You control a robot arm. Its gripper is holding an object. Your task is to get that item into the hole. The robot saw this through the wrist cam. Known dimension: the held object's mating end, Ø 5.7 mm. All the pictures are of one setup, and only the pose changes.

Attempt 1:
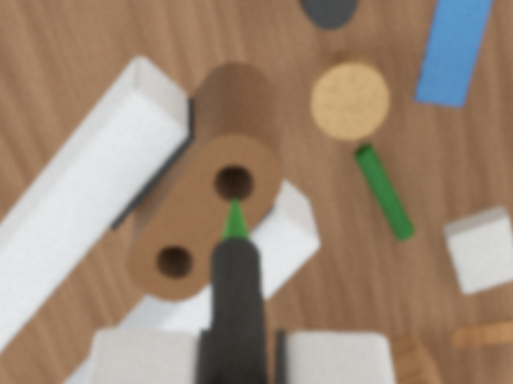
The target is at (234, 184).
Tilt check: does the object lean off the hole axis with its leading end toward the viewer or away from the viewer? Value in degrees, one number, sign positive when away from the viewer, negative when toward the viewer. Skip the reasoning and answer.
-1
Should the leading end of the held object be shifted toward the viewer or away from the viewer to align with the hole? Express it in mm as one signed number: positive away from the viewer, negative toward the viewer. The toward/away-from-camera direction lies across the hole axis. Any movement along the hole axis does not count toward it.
2.5
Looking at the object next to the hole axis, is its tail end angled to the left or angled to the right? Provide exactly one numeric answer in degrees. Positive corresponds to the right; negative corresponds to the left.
1
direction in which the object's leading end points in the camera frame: [-0.05, -0.68, 0.73]

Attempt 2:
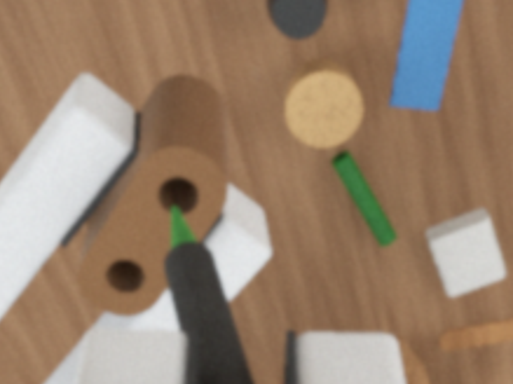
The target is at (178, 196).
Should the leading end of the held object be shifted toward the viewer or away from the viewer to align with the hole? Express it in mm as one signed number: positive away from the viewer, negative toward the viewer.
3.2
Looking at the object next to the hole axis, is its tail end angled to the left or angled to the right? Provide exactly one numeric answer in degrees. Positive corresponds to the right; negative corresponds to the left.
10
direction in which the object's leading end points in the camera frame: [-0.21, -0.65, 0.73]

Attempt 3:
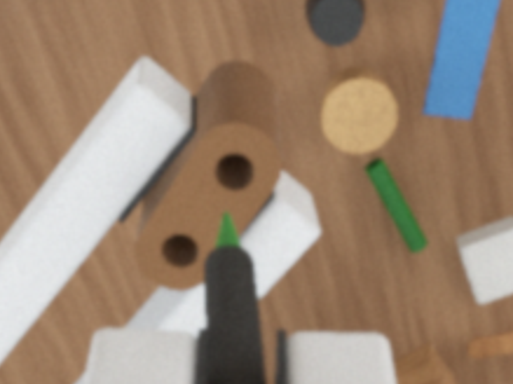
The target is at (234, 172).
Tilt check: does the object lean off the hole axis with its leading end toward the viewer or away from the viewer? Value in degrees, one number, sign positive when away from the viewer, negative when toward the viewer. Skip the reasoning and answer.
0
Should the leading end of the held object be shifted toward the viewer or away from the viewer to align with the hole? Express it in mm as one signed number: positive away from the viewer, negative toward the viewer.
1.2
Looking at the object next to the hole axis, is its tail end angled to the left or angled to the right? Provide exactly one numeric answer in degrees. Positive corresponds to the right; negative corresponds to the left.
3
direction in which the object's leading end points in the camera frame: [-0.07, -0.65, 0.76]

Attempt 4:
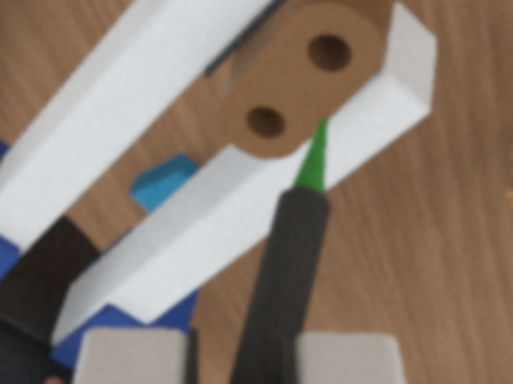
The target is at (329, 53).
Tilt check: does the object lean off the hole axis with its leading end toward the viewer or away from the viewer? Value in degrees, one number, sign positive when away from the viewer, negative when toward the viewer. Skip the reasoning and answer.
0
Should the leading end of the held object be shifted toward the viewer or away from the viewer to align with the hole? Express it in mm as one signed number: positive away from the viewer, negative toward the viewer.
-0.3
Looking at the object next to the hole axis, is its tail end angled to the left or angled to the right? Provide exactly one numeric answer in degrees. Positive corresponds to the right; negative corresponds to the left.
0
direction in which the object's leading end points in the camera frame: [0.20, -0.87, 0.46]

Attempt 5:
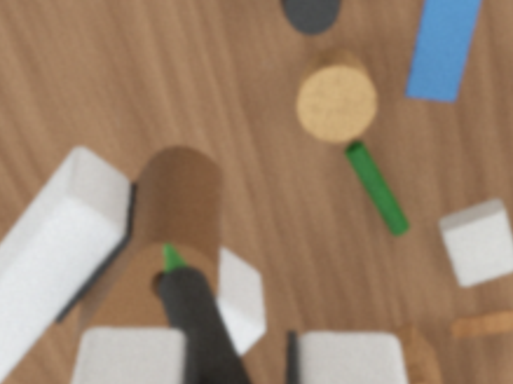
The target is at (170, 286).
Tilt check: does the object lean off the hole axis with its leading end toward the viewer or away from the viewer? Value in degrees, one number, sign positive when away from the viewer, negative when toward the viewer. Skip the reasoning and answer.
13
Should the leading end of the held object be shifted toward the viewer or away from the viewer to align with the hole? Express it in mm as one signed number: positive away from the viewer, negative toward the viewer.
8.6
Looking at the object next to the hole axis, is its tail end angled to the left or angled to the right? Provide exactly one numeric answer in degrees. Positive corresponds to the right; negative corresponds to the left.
11
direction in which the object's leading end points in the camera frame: [-0.24, -0.55, 0.80]

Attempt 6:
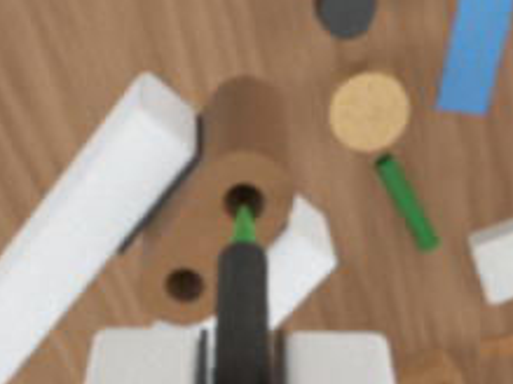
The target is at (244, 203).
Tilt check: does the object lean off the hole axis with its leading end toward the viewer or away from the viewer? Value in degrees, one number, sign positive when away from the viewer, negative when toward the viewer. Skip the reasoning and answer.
0
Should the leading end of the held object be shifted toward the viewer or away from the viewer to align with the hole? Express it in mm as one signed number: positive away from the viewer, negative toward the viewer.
0.0
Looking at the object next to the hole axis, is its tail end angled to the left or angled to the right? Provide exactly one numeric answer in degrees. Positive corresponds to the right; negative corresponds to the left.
0
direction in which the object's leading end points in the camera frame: [-0.02, -0.66, 0.75]
